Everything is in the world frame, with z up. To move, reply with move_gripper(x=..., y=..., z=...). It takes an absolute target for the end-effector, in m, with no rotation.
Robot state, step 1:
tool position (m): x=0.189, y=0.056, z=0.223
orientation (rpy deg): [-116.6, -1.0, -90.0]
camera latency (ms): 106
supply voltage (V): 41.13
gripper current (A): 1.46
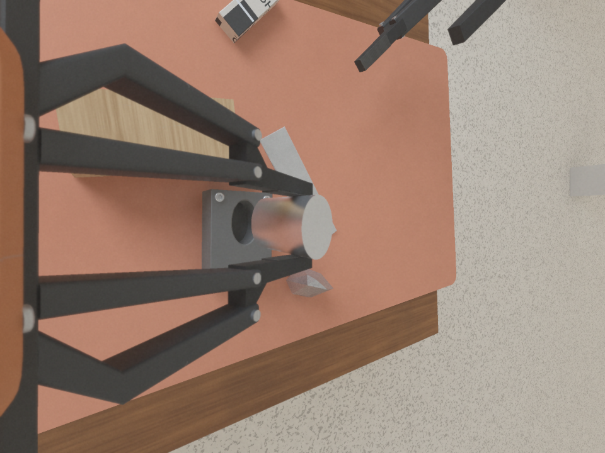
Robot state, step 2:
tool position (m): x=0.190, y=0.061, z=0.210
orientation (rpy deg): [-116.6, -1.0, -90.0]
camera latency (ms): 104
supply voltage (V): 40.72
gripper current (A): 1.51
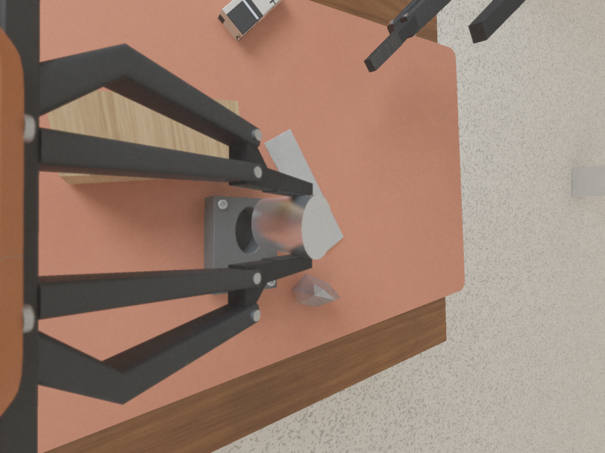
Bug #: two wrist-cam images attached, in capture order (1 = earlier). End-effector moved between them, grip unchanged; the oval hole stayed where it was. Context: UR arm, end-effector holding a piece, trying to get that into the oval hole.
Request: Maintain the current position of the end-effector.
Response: move_gripper(x=0.190, y=0.061, z=0.210)

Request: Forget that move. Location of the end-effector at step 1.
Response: x=0.189, y=0.056, z=0.223

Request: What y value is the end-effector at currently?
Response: 0.061
